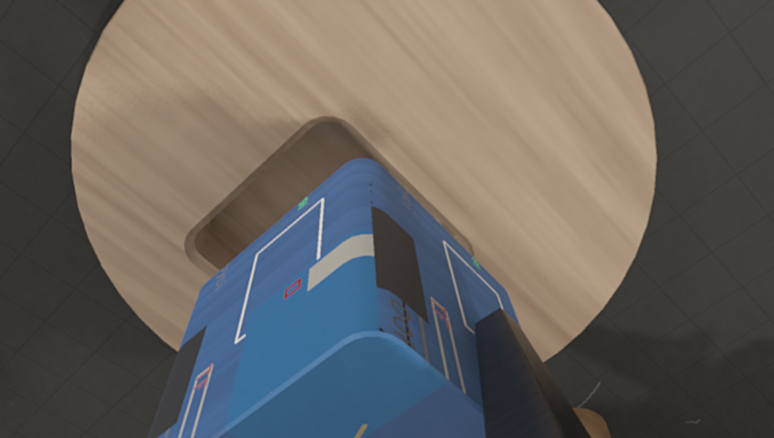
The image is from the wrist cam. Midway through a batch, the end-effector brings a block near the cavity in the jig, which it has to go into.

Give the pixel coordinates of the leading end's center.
(356, 298)

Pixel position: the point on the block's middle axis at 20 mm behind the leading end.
(358, 363)

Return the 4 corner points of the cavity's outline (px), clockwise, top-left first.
(182, 248), (328, 114), (475, 257), (330, 361)

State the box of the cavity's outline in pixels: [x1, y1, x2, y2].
[182, 114, 475, 361]

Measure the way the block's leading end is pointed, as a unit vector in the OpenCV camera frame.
[-0.06, -0.49, 0.87]

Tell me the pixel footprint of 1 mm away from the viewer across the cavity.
3.3

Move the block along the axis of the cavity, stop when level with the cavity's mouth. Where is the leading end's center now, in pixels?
(360, 245)

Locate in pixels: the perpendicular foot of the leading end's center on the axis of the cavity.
(321, 306)

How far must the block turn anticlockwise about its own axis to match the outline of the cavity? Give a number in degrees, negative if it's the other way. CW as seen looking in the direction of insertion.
1

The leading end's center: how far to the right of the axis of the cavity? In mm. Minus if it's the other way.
7.4

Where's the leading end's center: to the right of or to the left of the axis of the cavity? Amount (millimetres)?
right, 7.4 mm

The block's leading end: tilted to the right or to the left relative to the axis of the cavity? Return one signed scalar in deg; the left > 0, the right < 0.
3

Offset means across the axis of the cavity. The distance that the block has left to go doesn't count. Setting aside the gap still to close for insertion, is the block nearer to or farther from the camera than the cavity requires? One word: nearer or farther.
nearer

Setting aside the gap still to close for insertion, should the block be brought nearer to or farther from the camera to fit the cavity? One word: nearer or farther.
farther
